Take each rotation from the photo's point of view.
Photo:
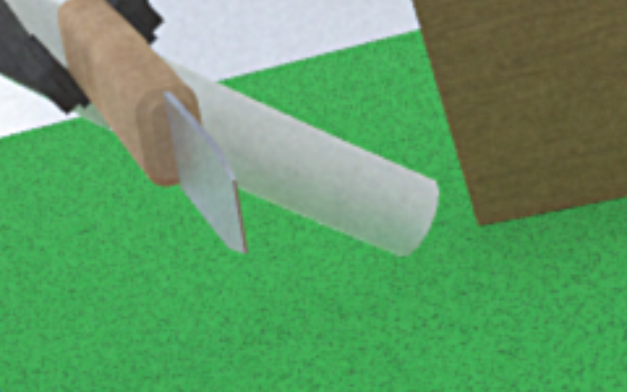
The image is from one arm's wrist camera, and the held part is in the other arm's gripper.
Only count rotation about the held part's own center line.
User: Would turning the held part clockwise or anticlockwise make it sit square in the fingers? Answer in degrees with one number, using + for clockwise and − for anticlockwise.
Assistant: -31.4
